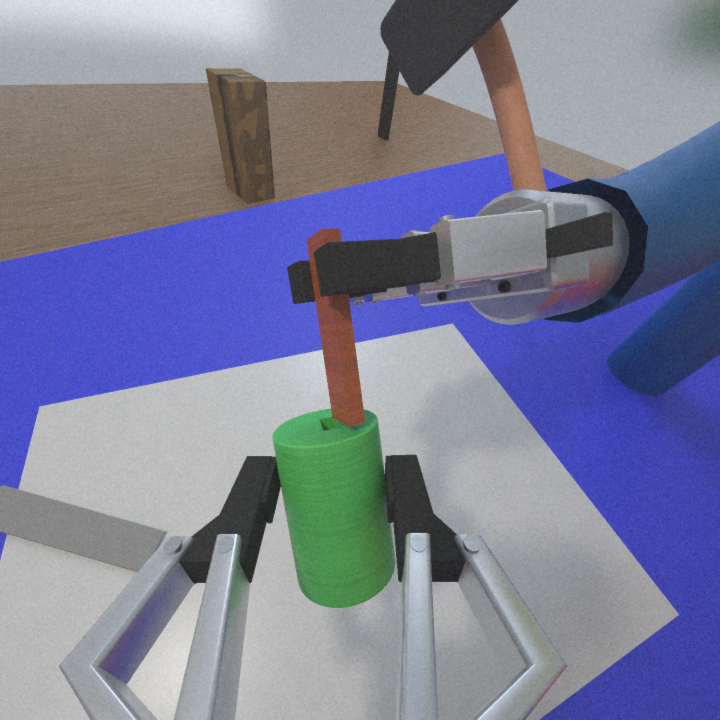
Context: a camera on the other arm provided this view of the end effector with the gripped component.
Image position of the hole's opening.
(329, 422)
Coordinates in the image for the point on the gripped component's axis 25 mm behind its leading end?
(338, 350)
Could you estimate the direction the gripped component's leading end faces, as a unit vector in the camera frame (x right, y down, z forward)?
[0.13, 0.98, 0.15]
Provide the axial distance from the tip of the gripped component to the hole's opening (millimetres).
2.7
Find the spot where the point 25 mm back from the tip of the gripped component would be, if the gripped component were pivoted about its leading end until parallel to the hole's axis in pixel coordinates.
(338, 350)
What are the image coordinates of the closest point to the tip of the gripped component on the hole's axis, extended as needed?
(328, 416)
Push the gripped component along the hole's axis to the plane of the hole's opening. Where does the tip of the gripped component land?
(349, 427)
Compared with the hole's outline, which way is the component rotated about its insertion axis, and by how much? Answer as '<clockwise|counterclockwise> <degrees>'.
counterclockwise 17.3
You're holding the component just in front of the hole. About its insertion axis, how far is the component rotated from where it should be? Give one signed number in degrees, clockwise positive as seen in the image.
-17.3°
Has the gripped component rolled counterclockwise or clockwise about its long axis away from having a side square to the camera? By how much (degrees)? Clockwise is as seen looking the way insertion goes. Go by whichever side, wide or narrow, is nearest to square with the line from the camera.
25.9 degrees counterclockwise
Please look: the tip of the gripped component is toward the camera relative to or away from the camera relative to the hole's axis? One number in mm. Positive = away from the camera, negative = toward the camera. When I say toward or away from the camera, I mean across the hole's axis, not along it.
-7.9
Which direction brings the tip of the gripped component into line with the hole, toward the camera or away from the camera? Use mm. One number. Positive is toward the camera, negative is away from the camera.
-7.9
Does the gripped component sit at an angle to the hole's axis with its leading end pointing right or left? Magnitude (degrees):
0.0 degrees
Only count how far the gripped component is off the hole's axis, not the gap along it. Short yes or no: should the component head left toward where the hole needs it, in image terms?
Yes
